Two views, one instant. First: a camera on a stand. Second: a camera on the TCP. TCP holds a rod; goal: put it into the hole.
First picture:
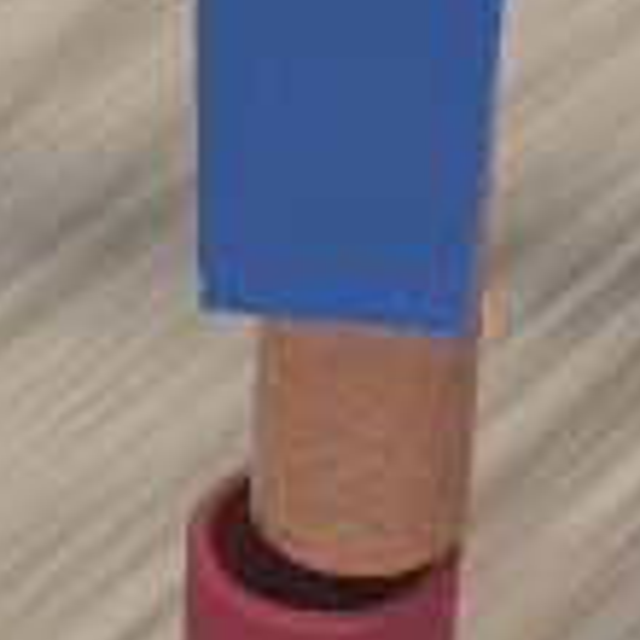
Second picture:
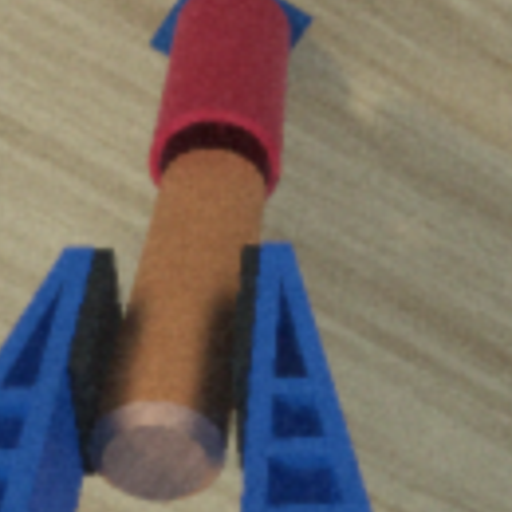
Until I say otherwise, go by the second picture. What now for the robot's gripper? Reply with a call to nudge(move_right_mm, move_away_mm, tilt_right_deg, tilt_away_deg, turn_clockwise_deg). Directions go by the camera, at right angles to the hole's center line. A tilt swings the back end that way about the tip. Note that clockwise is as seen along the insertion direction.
nudge(-0.3, -1.9, 2, 0, 0)
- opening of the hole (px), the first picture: (324, 536)
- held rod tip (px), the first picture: (358, 521)
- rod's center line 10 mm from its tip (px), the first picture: (366, 389)
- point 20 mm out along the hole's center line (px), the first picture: (339, 258)
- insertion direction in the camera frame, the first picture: [-0.06, 0.87, 0.49]
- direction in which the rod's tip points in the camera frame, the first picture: [-0.06, 0.85, 0.52]
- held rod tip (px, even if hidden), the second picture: (214, 186)
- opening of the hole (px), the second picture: (214, 167)
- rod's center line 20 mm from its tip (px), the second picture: (193, 285)
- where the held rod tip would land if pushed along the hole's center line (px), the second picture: (215, 180)
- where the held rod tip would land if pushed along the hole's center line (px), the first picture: (357, 539)
